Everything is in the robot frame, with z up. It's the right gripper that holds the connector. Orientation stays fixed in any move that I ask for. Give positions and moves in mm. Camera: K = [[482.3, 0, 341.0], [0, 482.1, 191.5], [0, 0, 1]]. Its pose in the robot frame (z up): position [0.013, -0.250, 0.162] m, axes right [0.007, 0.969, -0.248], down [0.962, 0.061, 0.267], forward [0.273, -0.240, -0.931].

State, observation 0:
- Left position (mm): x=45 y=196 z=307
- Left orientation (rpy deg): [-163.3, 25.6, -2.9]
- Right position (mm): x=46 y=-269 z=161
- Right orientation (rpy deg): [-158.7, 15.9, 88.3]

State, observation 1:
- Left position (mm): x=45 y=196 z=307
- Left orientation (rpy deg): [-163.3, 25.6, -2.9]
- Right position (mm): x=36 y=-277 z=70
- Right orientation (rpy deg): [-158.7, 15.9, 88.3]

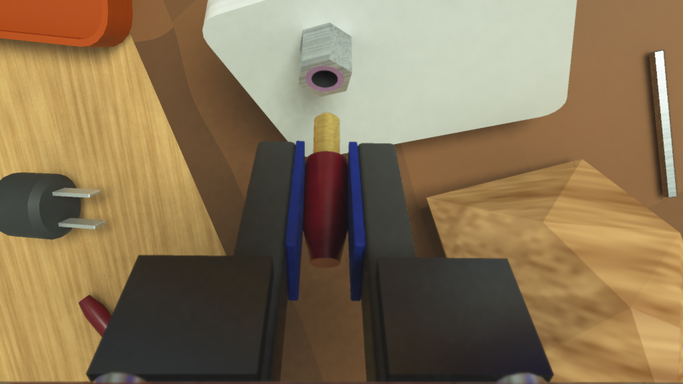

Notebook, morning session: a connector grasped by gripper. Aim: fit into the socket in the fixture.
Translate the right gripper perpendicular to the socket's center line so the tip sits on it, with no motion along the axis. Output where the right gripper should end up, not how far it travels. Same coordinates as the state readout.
x=36 y=-278 z=71
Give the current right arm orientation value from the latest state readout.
[-158.7, 15.9, 88.3]
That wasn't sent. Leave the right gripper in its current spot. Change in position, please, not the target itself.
x=0 y=0 z=0
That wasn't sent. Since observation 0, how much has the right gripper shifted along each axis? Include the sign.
x=-10 y=-8 z=-91
